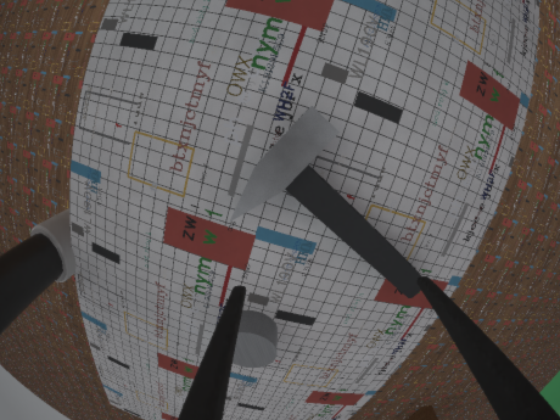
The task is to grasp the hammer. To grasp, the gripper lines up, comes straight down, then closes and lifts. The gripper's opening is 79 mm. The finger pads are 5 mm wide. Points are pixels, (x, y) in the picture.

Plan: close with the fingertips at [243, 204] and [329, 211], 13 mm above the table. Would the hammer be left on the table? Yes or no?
Yes
